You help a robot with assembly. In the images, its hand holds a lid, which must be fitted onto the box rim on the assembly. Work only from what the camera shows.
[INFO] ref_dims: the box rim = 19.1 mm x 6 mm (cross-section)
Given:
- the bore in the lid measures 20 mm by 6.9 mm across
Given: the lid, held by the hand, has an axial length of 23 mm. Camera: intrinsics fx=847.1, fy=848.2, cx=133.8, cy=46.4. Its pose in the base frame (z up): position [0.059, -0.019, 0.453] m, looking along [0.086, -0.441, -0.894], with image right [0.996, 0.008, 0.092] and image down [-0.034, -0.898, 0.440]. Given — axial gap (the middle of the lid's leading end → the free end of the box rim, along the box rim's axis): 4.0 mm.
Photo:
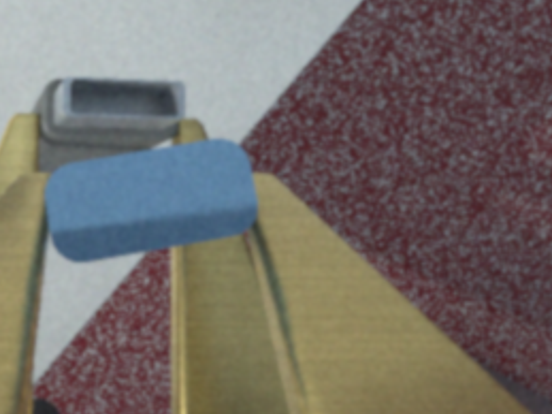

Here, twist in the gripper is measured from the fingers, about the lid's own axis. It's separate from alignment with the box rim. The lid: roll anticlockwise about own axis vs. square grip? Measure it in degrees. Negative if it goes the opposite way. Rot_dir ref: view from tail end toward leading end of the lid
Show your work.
Across its leading end, its midline runs from (60, 225) to (228, 195)
Square in the fingers, that would run from (59, 210) to (229, 210)
So it's rolled about 10° anticlockwise
Answer: 10
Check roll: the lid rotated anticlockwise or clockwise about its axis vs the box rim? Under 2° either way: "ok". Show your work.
Across its leading end, its midline runs from (60, 225) to (228, 195)
Matched to the box rim, that would run from (59, 210) to (229, 210)
So it's rolled about 10° anticlockwise
Answer: anticlockwise
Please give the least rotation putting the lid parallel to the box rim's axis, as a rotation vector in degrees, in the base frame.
[1, 8, -7]
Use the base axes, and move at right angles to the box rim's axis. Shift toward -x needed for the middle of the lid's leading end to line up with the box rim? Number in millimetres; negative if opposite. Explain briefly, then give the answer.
Move to the right ≈ -2.1 mm, along [0.99, -0.12, -0.07]
Move toward the bottom of the picture ≈ -17.0 mm, along [-0.05, -0.77, 0.64]
x: -2.1 × 0.99 + -17.0 × -0.05 = -1.2 mm
Answer: 1.2
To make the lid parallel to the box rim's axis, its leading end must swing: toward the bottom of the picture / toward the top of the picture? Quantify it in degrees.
0°
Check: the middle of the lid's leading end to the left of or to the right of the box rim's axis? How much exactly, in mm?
2.1 mm right
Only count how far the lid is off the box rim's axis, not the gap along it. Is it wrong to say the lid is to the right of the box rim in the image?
No
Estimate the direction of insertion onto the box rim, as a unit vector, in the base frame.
[-0.13, -0.63, -0.77]
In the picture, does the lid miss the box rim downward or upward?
It misses downward in the picture.
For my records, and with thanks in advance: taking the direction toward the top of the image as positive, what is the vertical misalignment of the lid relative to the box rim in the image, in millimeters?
-17.0 mm
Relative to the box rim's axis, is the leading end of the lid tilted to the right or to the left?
right
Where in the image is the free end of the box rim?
(125, 98)
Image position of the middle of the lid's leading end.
(144, 210)
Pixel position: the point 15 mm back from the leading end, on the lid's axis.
(148, 203)
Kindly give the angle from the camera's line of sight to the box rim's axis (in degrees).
15
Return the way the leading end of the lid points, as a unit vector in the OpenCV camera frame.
[-0.02, 0.24, 0.97]
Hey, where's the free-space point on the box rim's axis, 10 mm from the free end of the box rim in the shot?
(138, 85)
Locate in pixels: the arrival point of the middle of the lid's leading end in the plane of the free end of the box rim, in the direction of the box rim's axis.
(138, 211)
